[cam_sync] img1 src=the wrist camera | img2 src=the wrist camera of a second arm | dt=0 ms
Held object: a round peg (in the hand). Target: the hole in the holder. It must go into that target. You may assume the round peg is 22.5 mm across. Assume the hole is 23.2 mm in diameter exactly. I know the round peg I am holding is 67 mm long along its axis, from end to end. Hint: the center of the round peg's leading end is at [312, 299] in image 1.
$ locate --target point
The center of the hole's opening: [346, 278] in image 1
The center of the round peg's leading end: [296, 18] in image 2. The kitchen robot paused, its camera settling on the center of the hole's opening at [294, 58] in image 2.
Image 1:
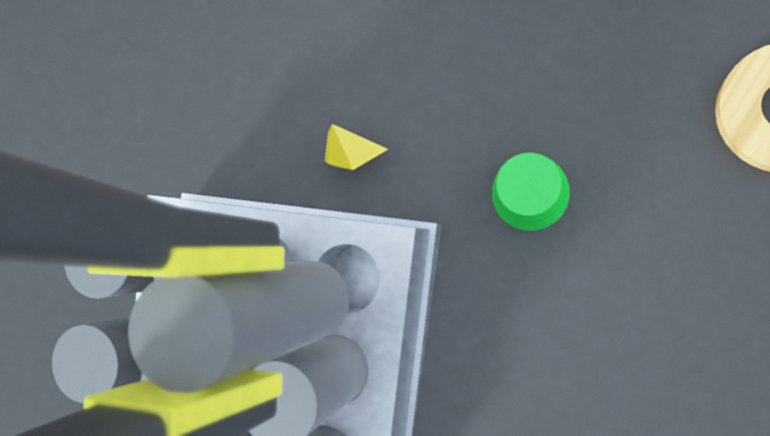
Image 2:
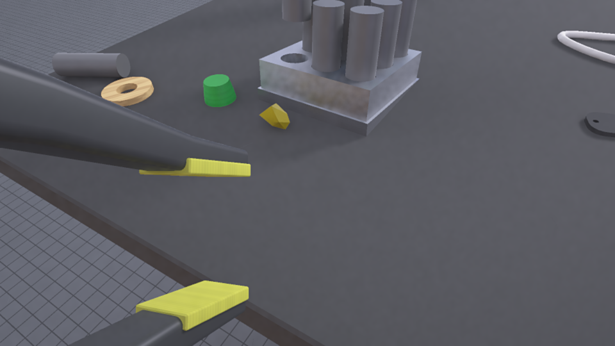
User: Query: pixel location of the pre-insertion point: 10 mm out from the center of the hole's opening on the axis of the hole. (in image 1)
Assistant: [336, 280]
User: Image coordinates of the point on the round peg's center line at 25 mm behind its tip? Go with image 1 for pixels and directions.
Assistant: [275, 309]
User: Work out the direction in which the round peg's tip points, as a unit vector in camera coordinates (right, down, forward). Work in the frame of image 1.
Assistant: [0.26, 0.03, 0.96]
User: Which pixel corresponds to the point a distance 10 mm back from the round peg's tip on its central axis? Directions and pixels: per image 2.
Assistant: [296, 4]
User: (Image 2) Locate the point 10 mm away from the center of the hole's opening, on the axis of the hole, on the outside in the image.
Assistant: [294, 45]
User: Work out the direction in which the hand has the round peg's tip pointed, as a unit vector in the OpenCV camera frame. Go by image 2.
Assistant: [-0.01, 0.80, 0.60]
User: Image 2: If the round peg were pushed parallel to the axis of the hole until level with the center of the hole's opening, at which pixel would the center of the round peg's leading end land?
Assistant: [297, 56]
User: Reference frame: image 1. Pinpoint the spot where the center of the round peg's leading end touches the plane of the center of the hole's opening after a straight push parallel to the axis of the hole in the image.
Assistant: [345, 291]
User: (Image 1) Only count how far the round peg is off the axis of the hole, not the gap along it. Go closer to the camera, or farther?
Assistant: Closer.
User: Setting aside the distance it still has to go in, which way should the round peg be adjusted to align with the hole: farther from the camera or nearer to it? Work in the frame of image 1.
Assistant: Nearer
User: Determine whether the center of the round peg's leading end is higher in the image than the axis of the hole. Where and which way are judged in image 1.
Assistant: no
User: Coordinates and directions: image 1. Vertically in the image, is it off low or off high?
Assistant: Low
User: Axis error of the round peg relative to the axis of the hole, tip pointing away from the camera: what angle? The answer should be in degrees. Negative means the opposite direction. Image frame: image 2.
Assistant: 0
